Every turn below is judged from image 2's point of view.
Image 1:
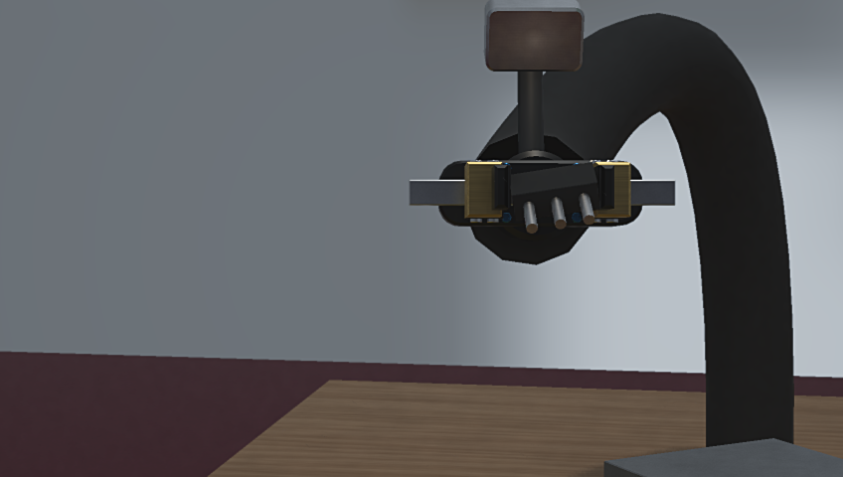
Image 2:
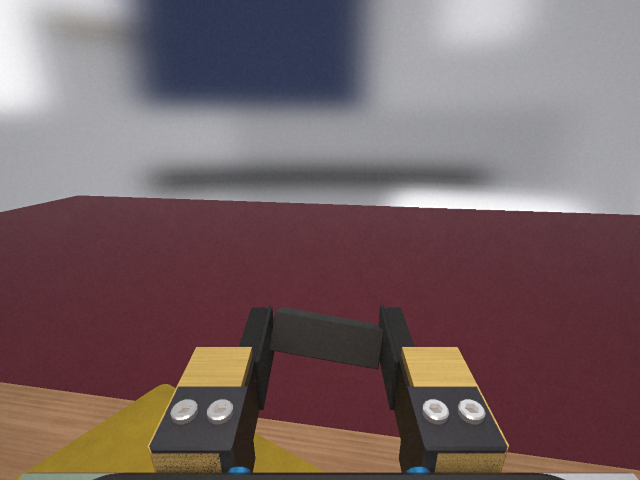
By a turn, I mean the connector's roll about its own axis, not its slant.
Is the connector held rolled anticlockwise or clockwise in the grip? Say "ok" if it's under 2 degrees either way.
Clockwise
